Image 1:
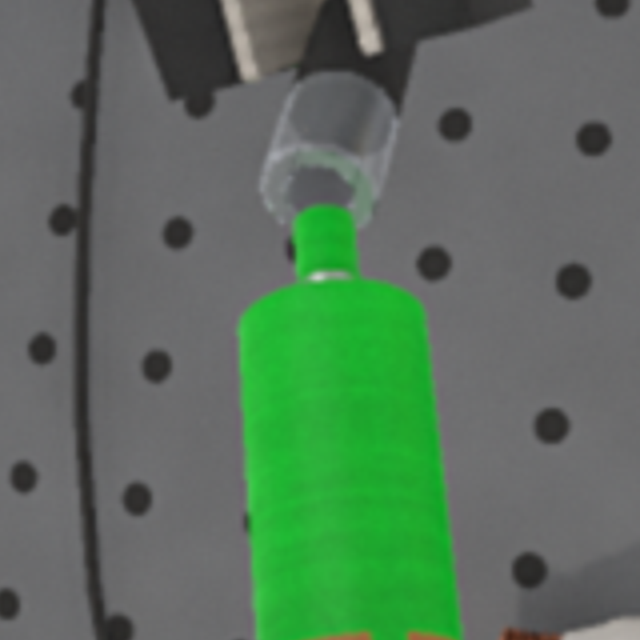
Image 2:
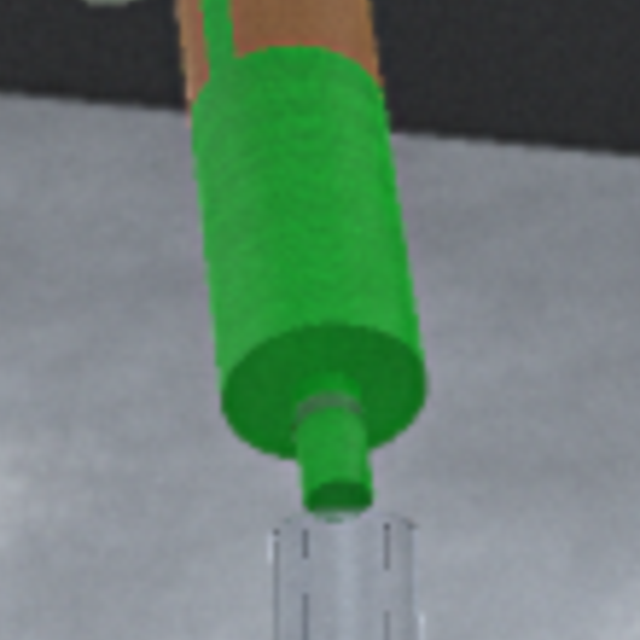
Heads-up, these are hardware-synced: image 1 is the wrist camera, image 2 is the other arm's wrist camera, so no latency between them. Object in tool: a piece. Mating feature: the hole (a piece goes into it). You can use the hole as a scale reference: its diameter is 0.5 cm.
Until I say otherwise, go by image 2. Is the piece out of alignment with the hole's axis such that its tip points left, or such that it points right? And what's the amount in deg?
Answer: 5 deg right
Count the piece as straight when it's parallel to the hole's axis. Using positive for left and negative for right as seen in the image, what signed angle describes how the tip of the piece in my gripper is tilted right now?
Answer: -5°
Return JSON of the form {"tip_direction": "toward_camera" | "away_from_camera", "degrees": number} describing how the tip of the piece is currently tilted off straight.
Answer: {"tip_direction": "toward_camera", "degrees": 22}
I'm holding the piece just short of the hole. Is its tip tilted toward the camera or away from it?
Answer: Toward the camera.
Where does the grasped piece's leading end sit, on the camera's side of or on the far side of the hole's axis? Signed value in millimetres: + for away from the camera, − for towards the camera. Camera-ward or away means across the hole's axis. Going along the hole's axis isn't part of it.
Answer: 1.1
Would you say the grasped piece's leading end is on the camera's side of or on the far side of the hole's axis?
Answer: Far side
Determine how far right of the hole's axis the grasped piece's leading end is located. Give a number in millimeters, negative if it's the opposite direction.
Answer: -0.3
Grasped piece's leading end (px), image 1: [323, 221]
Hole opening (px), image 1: [318, 193]
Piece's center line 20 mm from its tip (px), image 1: [345, 478]
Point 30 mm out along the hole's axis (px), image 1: [228, 510]
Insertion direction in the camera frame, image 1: [0.13, -0.72, 0.69]
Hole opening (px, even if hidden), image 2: [344, 527]
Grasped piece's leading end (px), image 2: [339, 501]
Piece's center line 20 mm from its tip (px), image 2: [306, 258]
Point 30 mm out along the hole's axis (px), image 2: [334, 59]
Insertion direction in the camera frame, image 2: [0.03, 0.98, -0.18]
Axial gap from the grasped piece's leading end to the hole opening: 2.0 mm
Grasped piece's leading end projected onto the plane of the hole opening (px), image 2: [339, 532]
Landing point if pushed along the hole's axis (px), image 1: [328, 204]
